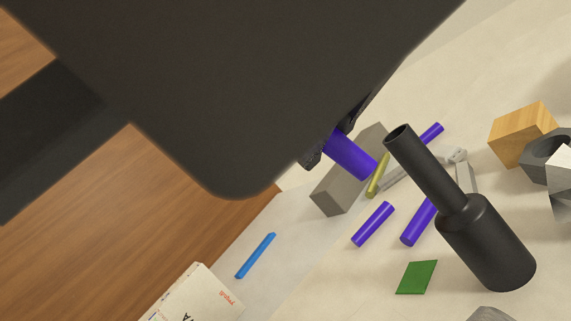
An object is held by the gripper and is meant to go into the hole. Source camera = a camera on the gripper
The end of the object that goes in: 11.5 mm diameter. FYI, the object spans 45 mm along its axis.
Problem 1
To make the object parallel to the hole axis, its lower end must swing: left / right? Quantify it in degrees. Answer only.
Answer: 11° left

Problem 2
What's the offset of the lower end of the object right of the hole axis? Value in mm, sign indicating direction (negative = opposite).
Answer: -19.1

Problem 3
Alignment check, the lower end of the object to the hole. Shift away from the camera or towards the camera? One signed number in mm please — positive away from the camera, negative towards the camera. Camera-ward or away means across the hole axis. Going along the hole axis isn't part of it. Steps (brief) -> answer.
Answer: Lower end at (368, 171), hole at (395, 133)
Gap along the axis ≈ 1.2 mm
Pushed straight in, it lands at (370, 173)
Its miss has a component of 16.6 px towards the camera
Scale that way ≈ 0.68 px/mm
Offset = 16.6 / 0.68 = 24.4 mm
Final answer: 24.4

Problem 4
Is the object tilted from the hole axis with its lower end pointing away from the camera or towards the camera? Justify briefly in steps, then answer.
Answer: If it were straight, the object would be seen about 72° from end-on
It's seen about 76° from end-on
Its top leans 76 - 72 = 4° away from the camera, so its lower end points towards the camera
Final answer: towards

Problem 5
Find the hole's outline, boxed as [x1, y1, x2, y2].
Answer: [384, 125, 406, 142]

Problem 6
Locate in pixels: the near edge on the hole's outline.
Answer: (398, 136)

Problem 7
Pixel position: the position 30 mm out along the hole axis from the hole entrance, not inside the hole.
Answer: (354, 84)

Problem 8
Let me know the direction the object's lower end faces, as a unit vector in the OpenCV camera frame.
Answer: [0.78, 0.62, 0.04]

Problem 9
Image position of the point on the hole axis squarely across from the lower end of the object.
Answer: (393, 131)

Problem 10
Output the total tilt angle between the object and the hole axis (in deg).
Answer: 12
